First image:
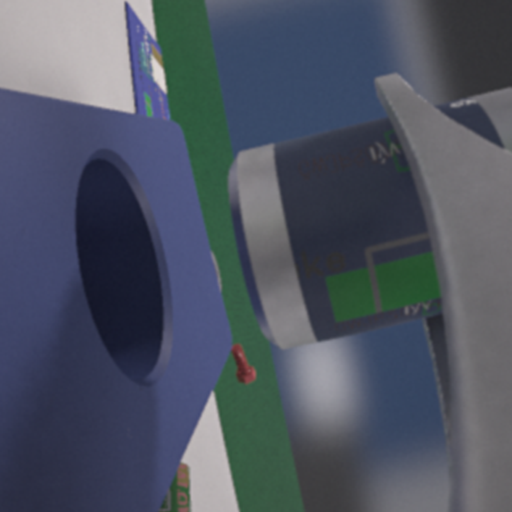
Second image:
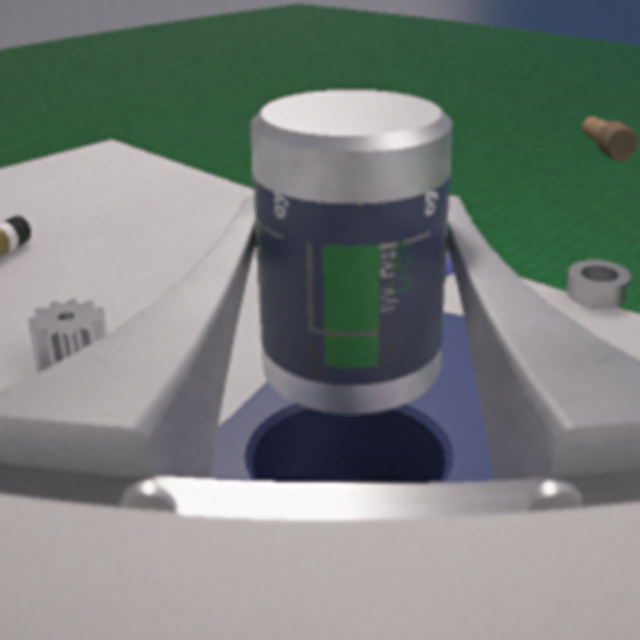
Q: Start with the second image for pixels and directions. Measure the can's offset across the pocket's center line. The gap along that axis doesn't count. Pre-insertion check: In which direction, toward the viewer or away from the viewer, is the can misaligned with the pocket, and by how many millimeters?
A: Toward the viewer, 2.5 mm
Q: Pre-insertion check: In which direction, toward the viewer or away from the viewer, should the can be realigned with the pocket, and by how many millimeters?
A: Away from the viewer, 2.5 mm
